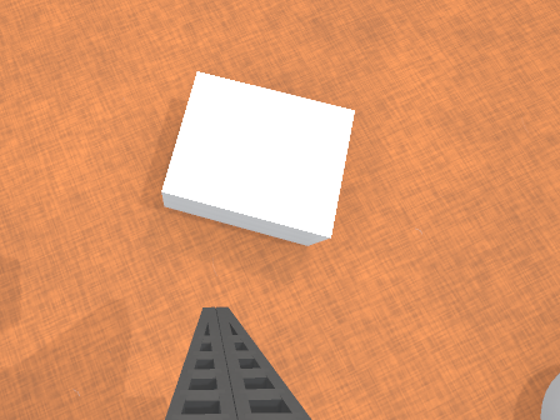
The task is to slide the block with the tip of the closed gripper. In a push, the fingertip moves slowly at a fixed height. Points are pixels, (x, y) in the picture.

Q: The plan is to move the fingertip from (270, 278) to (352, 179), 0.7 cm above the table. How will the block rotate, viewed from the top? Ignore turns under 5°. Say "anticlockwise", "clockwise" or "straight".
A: anticlockwise
